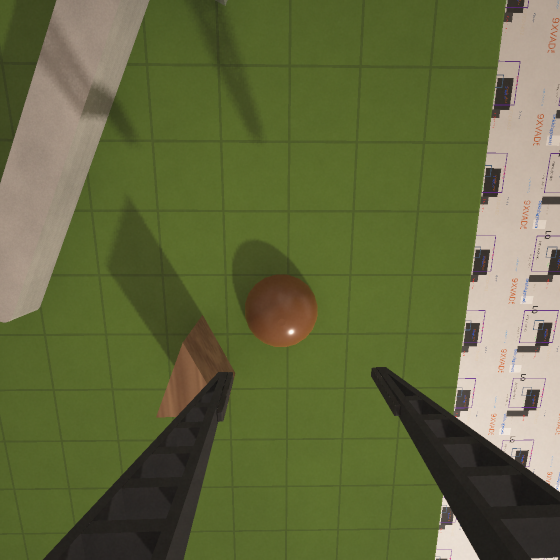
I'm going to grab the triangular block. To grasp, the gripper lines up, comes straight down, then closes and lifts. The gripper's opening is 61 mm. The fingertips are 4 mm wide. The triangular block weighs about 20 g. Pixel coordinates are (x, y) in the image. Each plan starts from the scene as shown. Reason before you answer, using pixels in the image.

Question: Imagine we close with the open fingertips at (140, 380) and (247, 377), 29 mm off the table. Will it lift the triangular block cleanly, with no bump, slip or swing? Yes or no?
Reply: Way in: clear.
The fingers overlap it by 16 mm from their tips.
Width at the pads: 26 mm
Once gripped, the pads press on it about 25° from head-on.
Weight: about 20 g
Center of mass: (198, 371), 1 mm horizontally from the middle of where it's gripped
The pads can hold that.
Answer: Yes

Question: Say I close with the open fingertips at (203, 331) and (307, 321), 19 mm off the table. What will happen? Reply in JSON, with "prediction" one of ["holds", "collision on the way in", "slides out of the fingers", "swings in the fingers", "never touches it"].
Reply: Way in: a finger hits the triangular block at (189, 353).
Answer: {"prediction": "collision on the way in"}
